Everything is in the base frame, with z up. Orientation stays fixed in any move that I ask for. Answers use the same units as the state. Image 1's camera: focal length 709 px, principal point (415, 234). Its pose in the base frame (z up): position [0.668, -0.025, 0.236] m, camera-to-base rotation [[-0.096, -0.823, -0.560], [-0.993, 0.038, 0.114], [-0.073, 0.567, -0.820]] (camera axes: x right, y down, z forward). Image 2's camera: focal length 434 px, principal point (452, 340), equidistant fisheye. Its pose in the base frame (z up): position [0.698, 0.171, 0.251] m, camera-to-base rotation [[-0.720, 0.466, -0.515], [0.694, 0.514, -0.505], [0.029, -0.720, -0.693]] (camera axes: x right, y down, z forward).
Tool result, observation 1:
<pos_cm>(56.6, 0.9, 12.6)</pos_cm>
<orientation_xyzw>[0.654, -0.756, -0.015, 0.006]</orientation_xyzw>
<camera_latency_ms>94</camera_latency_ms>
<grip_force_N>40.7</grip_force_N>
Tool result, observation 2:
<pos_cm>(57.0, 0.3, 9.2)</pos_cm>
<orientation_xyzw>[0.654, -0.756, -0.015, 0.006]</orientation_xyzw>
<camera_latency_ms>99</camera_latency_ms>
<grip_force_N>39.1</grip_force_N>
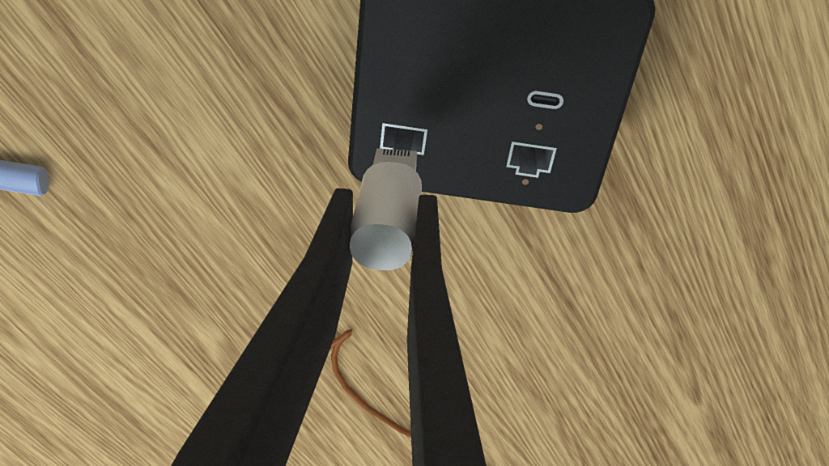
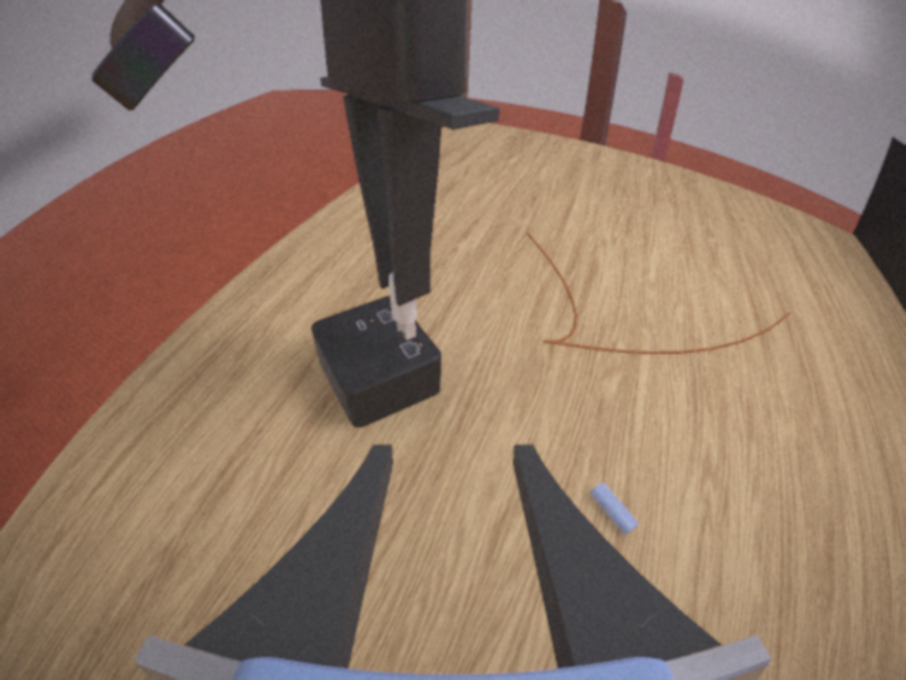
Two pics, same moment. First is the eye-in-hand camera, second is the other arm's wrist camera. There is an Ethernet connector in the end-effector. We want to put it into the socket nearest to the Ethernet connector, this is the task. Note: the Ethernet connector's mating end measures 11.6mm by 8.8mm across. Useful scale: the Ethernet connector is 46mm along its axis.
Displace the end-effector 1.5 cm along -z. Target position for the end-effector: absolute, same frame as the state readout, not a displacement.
(57.0, 0.3, 7.7)
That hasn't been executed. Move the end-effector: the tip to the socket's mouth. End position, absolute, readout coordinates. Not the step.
(56.8, 0.3, 7.5)
